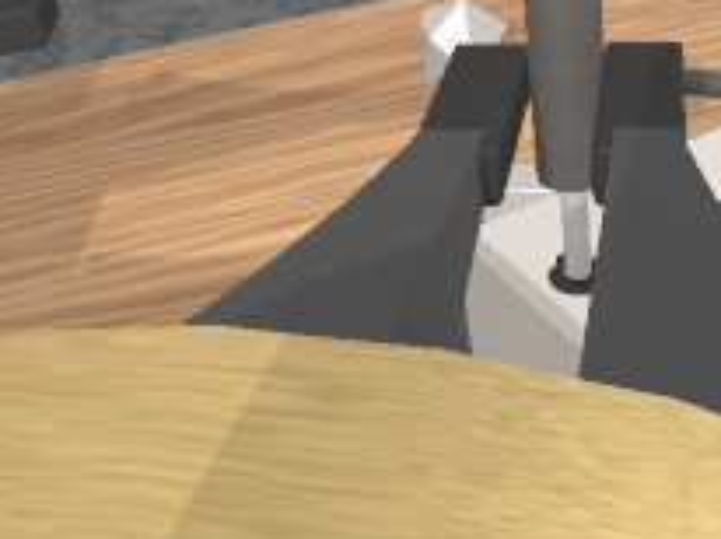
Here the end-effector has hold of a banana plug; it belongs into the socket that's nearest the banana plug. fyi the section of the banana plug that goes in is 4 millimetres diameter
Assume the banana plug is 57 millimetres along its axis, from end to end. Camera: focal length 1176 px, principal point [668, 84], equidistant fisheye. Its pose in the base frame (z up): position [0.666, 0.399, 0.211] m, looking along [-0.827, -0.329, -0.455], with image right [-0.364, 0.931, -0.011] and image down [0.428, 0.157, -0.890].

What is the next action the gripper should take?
It's lined up and straight, so guide it straight in.
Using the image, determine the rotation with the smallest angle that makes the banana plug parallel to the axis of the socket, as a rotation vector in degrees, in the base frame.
[0, 0, 0]
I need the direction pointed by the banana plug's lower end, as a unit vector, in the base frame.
[0.00, 0.00, -1.00]
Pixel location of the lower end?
[579, 274]
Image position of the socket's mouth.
[581, 275]
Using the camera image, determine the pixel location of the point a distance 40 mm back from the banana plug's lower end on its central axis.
[564, 33]
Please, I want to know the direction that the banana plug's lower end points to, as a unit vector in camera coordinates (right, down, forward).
[0.01, 0.89, 0.46]
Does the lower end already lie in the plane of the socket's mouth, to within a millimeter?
yes
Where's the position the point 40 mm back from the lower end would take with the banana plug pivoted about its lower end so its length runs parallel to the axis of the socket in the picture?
[564, 33]
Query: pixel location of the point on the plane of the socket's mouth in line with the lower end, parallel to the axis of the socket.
[579, 275]
